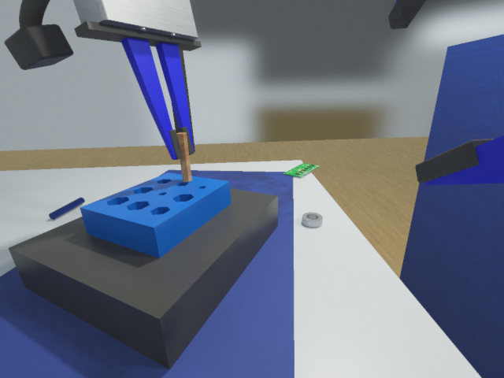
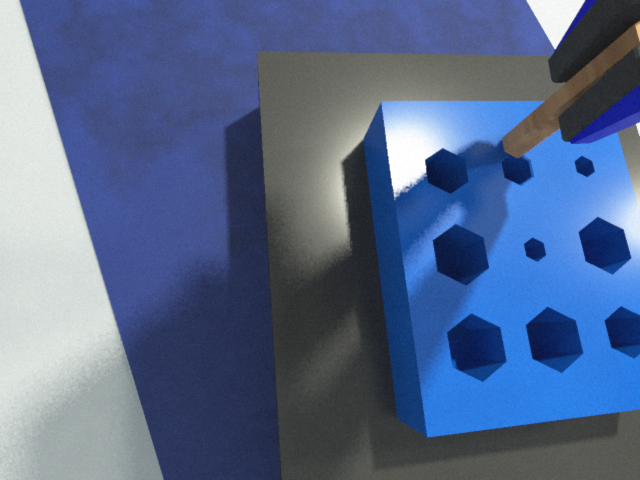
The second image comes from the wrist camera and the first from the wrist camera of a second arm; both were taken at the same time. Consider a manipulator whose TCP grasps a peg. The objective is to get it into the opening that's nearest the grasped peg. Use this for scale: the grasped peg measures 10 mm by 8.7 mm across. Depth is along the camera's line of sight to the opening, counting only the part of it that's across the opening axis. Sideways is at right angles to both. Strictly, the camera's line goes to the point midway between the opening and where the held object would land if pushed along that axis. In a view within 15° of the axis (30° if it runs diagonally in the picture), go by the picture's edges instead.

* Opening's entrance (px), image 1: [182, 184]
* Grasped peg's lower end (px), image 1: [187, 180]
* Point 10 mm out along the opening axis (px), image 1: [181, 175]
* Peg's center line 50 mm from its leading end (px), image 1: [181, 133]
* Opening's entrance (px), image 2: [517, 168]
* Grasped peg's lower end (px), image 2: [515, 144]
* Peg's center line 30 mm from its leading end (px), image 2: [582, 91]
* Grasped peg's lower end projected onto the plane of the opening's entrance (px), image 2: [512, 146]
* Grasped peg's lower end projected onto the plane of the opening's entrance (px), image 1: [187, 181]
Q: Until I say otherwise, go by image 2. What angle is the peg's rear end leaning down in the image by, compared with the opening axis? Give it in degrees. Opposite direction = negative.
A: 0
